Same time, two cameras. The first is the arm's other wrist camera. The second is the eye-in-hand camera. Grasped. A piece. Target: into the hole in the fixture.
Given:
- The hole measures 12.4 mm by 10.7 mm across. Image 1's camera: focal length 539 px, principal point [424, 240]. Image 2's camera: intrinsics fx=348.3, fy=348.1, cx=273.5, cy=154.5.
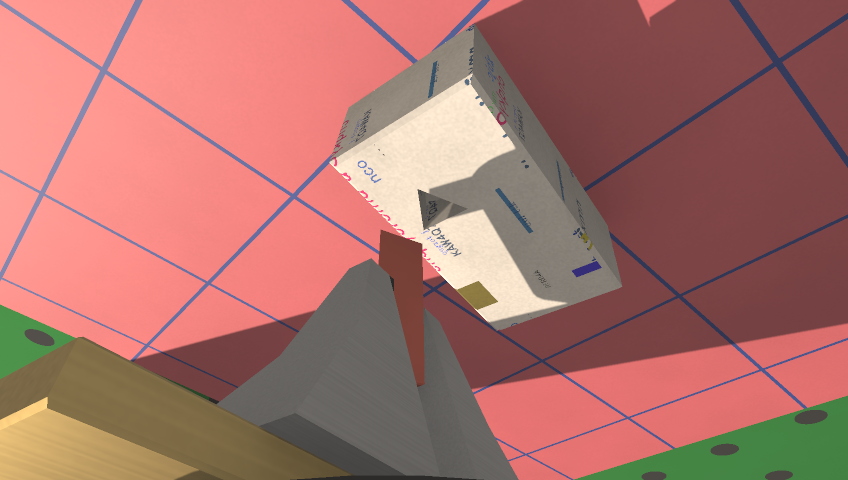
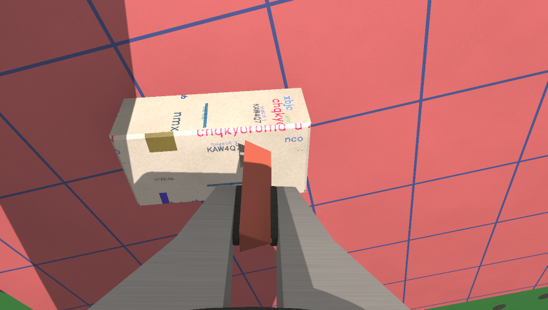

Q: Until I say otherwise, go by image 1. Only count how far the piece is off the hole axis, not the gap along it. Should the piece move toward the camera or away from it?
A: toward
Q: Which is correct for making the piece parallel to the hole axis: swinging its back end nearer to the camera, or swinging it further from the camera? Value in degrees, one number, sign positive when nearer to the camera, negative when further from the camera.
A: 1
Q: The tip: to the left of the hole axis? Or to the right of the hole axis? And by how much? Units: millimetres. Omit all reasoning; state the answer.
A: 7.9 mm left
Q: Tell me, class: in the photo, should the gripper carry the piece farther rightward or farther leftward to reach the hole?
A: It should carry it farther rightward.
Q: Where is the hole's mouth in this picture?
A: [436, 209]
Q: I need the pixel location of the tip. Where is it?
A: [396, 244]
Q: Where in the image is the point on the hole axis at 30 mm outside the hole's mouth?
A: [425, 314]
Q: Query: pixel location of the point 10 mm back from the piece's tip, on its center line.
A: [395, 278]
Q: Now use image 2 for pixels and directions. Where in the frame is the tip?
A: [253, 150]
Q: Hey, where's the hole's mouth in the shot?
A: [248, 155]
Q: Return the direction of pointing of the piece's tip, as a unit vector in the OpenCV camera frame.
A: [-0.01, -0.71, 0.70]
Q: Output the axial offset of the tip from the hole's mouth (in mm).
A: 7.9
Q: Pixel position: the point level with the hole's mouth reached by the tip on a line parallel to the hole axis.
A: [252, 135]
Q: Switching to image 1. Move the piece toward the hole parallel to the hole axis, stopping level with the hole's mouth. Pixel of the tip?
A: [400, 220]
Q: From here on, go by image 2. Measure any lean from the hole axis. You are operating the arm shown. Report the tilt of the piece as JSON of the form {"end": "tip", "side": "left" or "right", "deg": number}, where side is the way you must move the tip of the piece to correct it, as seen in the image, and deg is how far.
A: {"end": "tip", "side": "left", "deg": 5}
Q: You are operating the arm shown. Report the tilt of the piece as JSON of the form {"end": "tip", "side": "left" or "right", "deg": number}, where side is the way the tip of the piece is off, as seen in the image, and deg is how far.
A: {"end": "tip", "side": "right", "deg": 5}
